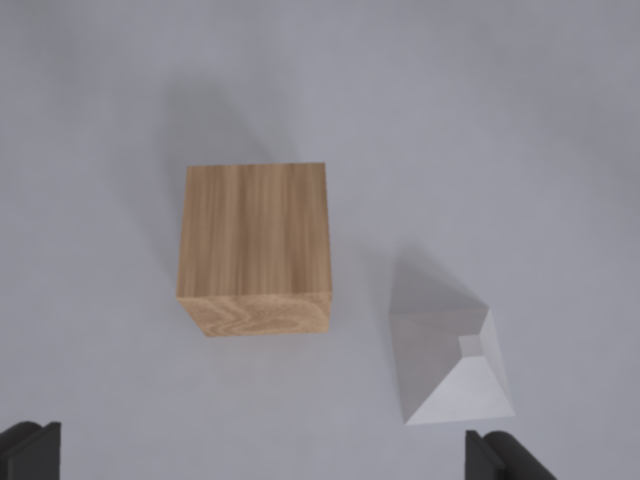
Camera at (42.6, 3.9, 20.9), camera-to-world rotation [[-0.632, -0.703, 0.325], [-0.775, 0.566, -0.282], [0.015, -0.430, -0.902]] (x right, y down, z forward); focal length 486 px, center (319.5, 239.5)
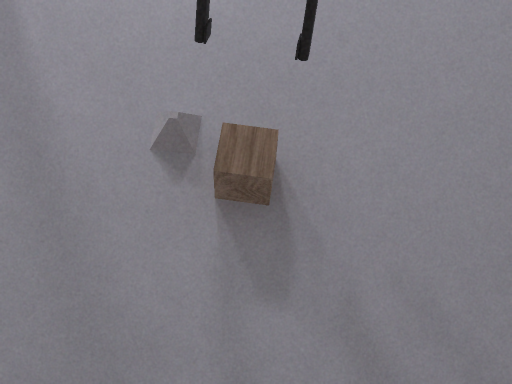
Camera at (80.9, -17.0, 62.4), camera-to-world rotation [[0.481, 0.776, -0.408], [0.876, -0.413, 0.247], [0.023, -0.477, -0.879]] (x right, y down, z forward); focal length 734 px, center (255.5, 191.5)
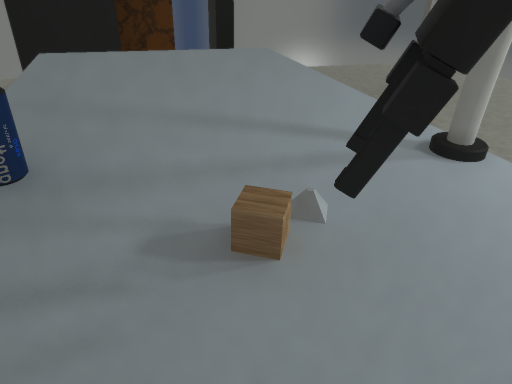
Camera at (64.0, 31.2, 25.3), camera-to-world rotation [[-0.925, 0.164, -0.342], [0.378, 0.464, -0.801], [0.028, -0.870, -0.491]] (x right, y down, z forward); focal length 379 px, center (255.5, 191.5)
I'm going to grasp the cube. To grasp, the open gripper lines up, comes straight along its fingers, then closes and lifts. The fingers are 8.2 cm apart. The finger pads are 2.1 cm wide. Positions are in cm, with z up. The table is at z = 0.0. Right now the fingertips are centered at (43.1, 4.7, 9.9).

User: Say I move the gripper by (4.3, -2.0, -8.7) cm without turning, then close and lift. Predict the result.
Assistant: It slips out as the fingers close.

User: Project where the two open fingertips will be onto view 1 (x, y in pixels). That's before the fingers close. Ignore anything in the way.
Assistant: (158, 347) and (360, 352)

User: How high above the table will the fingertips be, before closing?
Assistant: 1.1 cm
